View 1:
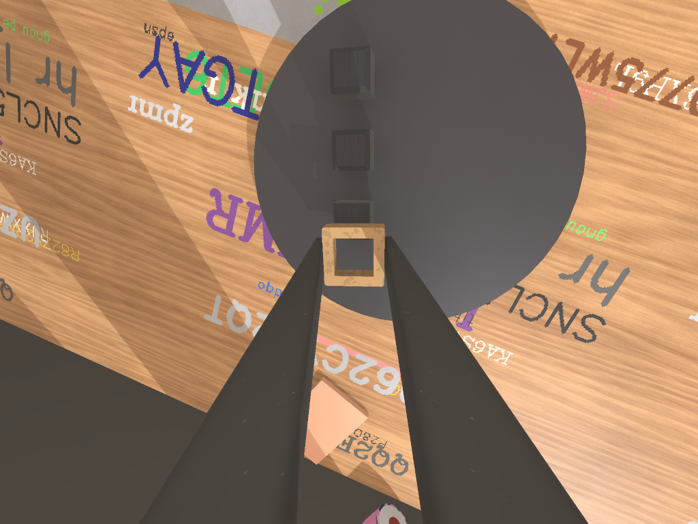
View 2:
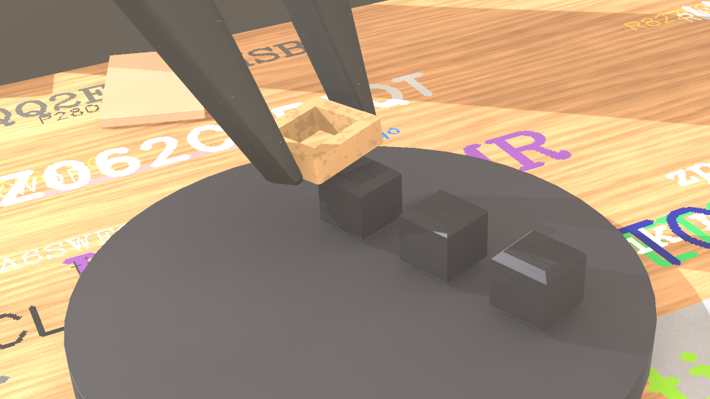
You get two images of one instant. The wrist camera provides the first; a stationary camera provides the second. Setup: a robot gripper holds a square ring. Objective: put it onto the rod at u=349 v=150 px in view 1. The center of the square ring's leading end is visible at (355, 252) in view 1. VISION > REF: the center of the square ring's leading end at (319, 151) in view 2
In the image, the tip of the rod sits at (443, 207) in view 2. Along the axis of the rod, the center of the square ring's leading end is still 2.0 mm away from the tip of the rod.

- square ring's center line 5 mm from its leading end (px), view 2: (316, 135)
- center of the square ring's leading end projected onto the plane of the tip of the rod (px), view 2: (320, 157)
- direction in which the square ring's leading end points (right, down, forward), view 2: [0.15, 0.83, 0.54]
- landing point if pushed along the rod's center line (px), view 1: (355, 251)
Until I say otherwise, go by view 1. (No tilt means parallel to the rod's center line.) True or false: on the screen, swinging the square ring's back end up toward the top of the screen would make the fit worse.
False
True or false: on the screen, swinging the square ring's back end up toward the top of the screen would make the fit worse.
False
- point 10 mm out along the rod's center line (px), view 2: (443, 173)
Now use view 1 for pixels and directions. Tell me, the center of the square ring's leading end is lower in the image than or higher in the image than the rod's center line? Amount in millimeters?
lower, 43.5 mm
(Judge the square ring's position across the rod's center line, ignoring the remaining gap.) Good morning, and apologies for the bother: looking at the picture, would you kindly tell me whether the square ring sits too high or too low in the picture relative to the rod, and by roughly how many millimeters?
Too low, by 43.5 mm
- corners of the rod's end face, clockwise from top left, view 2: (409, 208), (440, 189), (477, 205), (446, 225)
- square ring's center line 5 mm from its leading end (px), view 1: (354, 255)
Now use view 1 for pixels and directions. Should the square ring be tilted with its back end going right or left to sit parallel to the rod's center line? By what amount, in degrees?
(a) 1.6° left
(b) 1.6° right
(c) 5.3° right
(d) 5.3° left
d
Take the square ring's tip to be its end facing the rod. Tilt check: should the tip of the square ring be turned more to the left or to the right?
right
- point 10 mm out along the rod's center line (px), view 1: (345, 149)
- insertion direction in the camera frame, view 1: [0.20, -0.27, 0.94]
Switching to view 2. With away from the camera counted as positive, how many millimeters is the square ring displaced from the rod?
28.8 mm
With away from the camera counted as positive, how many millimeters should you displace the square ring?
-28.8 mm
